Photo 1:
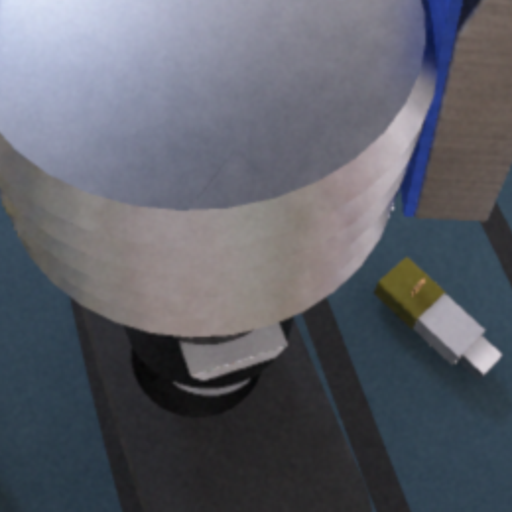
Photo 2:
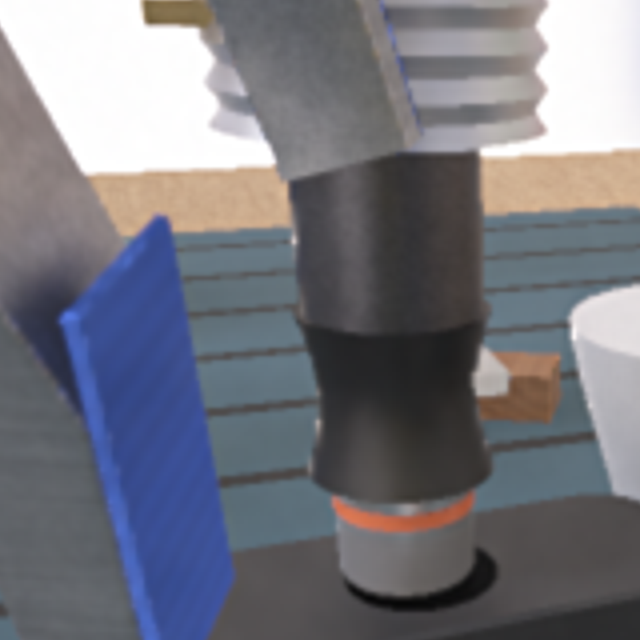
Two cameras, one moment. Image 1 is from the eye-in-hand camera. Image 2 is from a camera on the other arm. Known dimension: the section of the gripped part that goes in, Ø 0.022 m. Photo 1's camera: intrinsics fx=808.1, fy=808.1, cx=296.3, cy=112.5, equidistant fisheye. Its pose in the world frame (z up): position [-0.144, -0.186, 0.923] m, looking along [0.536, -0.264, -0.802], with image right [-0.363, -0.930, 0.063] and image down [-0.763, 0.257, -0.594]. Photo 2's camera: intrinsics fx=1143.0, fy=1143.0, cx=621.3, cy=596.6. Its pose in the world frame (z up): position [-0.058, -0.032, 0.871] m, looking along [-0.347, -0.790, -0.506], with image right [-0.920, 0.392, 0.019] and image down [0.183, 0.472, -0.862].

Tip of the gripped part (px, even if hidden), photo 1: (209, 340)
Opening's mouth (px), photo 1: (197, 353)
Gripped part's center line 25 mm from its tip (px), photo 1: (206, 290)
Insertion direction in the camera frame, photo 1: [-0.06, 0.59, 0.80]
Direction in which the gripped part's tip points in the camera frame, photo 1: [-0.08, 0.57, 0.81]
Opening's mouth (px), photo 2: (422, 573)
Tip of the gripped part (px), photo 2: (408, 564)
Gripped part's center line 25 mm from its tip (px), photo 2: (400, 422)
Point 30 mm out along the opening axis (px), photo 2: (408, 400)
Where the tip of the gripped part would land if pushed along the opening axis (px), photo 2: (408, 566)
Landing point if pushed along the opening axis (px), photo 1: (209, 341)
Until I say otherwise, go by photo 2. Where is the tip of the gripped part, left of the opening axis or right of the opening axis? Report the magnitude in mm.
2.2 mm left
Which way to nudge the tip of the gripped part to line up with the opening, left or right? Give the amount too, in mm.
2.2 mm right
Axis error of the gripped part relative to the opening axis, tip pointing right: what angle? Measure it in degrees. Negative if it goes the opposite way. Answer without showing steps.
-1
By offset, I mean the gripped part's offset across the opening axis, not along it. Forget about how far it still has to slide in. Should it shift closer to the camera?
Yes
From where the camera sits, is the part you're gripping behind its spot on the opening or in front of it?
Behind
